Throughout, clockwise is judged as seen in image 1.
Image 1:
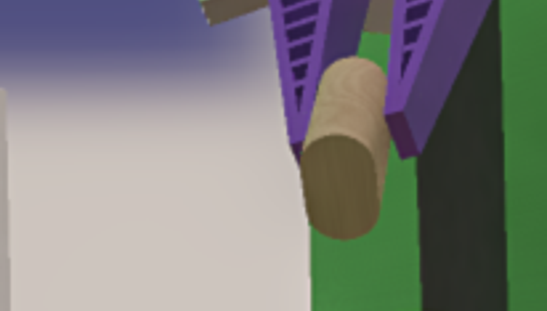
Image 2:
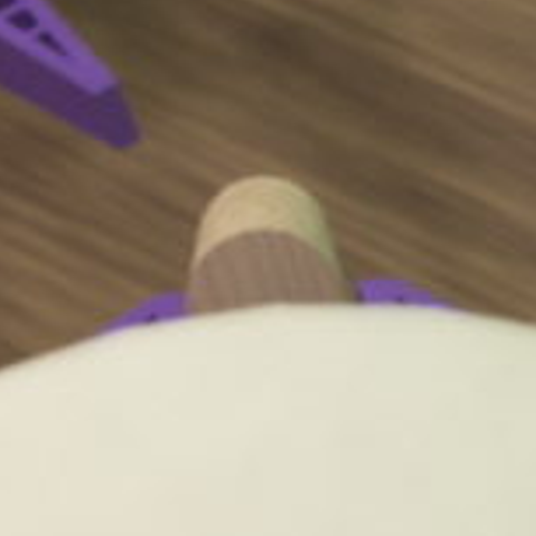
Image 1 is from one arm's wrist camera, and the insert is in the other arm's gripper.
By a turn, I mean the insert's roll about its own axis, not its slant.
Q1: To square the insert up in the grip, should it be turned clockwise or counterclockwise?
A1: counterclockwise
